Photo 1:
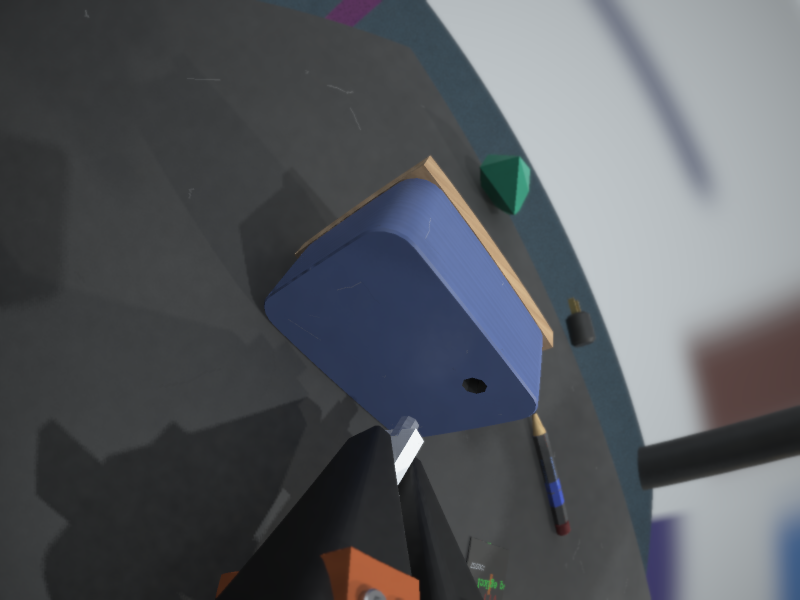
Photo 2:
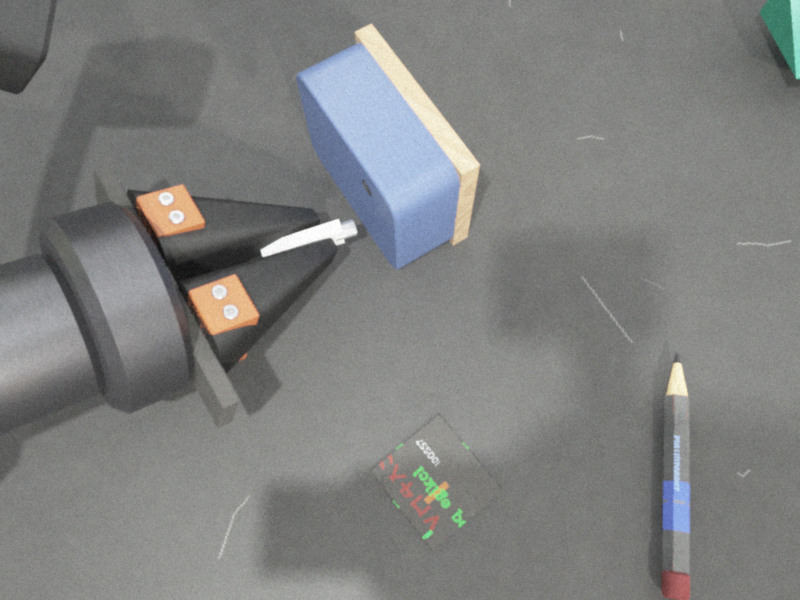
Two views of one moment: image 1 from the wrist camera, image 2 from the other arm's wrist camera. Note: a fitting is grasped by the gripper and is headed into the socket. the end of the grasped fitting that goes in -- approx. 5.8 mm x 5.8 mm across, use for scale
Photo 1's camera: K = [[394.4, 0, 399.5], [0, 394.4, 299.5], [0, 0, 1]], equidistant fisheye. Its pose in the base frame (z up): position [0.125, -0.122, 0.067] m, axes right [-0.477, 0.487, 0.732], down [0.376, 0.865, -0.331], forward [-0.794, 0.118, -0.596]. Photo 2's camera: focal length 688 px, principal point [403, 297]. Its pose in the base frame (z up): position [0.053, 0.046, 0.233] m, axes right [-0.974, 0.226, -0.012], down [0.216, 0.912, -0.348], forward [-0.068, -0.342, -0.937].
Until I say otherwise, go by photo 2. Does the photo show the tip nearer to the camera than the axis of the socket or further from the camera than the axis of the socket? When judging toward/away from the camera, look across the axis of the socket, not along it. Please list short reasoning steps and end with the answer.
Photo 2: tip at [355, 227], socket at [366, 188]
Photo 1: tip at [409, 422], socket at [474, 385]
Let g be the gap along the axis, d the offset away from photo 2's camera, and s the offset downward in photo 2
s ≈ 10.6 mm
In photo 2 it looks 11.4 mm out along the axis: 0.98 g + 0.21 d = 11.4
In photo 1 it looks -16.3 mm across the axis (right is positive): -0.97 d + 0.23 s = -16.3
Solving: g = 7.5 mm, d = 19.3 mm
=> Further
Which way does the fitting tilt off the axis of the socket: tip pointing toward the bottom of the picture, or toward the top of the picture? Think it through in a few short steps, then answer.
Tip at [355, 227]
30 mm back along its center line: [281, 250]
If it were straight, that would be at [288, 264]
The difference has a component of 16.0 px toward the top of the picture
At about 2.61 px/mm, that's 16.0 / 2.61 = 6.1 mm
Its rear end leans asin(6.1 / 30) = 12° that way, so its tip points toward the bottom of the picture
=> Down
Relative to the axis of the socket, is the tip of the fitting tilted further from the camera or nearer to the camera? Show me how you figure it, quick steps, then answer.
If it were straight, the fitting would be seen about 80° from end-on
It's seen about 86° from end-on
Its rear end leans 86 - 80 = 6° further from the camera, so its tip points nearer to the camera
=> Nearer
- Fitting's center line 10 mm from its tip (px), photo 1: [395, 446]
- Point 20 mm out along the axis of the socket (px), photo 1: [459, 448]
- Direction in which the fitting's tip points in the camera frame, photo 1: [0.42, -0.46, 0.78]
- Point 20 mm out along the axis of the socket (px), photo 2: [319, 214]
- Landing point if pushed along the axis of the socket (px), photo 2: [371, 217]
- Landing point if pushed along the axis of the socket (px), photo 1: [416, 402]
